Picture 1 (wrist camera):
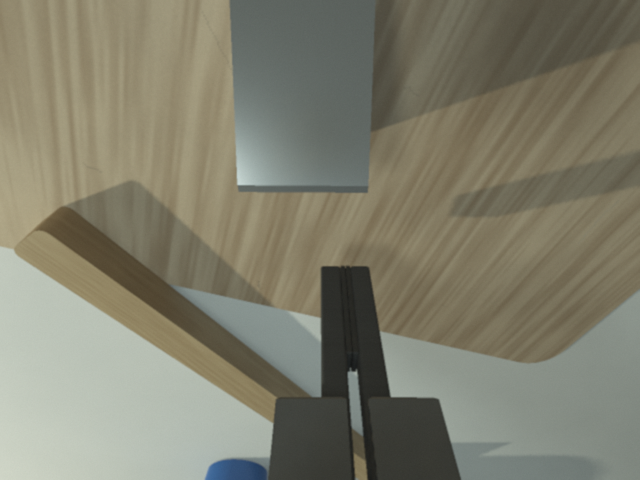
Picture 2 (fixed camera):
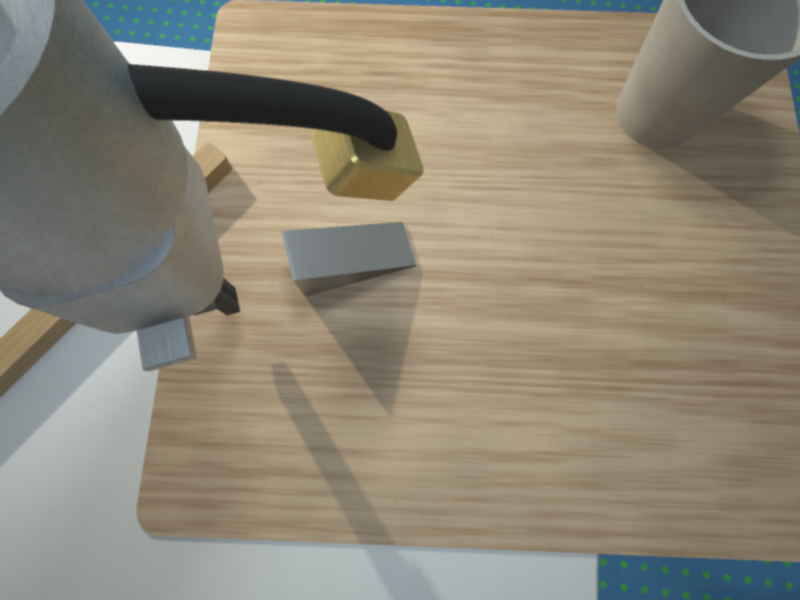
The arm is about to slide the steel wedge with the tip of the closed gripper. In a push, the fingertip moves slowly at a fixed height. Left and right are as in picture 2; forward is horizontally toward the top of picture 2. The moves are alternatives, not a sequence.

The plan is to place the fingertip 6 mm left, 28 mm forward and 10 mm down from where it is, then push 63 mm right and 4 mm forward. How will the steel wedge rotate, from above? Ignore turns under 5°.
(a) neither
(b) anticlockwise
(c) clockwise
a

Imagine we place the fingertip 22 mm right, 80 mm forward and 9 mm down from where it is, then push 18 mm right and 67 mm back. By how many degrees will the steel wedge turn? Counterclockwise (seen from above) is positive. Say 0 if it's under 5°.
43

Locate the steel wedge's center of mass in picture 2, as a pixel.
(336, 257)

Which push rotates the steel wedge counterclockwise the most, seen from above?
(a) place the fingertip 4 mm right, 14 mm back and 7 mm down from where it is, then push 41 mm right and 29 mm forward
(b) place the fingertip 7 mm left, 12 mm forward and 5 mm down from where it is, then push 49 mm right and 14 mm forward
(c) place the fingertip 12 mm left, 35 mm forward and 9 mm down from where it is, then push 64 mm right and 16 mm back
(c)

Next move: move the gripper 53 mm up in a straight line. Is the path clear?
Yes.

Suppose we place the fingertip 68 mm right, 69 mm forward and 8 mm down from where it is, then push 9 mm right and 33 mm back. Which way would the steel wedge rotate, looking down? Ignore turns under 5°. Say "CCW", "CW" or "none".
CW

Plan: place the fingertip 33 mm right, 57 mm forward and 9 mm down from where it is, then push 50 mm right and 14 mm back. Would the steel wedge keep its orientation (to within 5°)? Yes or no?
No

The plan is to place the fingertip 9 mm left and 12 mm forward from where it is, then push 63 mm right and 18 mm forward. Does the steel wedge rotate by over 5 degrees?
No.

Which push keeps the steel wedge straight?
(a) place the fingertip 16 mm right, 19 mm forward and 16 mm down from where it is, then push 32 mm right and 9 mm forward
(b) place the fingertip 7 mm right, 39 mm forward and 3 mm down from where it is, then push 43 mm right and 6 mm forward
(a)

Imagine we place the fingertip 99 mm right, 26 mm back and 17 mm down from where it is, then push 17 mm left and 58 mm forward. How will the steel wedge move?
It slides, and turns counterclockwise by about 25° (seen from above).

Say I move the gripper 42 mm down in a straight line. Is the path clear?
No

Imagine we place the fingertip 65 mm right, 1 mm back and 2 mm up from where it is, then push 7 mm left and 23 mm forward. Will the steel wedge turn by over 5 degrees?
Yes

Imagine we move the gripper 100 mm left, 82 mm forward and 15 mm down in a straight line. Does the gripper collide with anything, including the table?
Yes

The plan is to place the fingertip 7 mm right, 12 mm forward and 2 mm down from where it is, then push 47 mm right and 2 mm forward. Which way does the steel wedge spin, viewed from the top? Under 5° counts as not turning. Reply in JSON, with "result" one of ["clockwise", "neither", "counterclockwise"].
{"result": "counterclockwise"}

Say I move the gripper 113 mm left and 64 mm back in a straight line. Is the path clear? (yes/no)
yes

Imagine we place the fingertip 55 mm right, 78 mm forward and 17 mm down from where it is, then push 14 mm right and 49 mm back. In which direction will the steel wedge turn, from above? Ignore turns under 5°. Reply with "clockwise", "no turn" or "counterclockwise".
clockwise

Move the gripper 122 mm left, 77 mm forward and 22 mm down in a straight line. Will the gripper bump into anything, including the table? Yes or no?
Yes
